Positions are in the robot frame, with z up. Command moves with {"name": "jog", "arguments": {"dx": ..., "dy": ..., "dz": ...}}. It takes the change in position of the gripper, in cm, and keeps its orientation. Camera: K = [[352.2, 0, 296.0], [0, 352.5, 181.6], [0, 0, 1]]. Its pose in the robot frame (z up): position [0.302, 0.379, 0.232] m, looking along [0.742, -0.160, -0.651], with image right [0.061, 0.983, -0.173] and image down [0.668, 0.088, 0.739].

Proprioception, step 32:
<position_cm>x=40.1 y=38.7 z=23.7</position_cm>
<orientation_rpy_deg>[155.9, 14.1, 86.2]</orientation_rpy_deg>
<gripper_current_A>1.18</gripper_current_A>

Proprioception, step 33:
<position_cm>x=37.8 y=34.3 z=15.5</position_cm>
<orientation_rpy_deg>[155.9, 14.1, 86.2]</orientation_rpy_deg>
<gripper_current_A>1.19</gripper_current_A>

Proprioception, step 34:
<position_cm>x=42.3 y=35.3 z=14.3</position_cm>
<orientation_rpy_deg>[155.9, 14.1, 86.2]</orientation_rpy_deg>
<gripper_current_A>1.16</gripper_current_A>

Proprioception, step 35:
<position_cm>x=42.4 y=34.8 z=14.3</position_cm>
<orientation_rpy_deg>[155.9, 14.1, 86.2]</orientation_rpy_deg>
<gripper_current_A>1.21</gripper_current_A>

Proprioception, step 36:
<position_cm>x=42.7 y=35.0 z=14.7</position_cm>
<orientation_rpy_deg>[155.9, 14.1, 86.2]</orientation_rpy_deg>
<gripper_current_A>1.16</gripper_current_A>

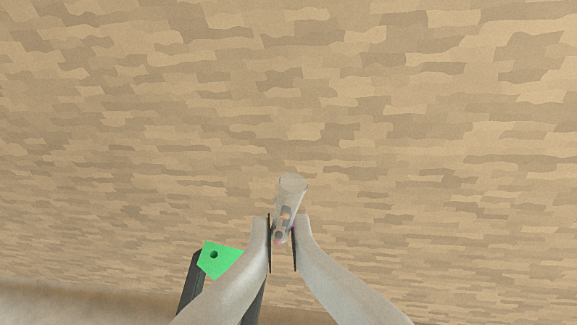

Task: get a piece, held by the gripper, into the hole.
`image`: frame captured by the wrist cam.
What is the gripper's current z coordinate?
14.7
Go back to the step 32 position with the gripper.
{"name": "jog", "arguments": {"dx": -2.6, "dy": 3.7, "dz": 9.0}}
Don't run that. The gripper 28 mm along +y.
{"name": "jog", "arguments": {"dx": 0.0, "dy": 2.8, "dz": 0.0}}
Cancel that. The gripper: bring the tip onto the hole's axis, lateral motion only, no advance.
{"name": "jog", "arguments": {"dx": -0.2, "dy": -3.1, "dz": 0.9}}
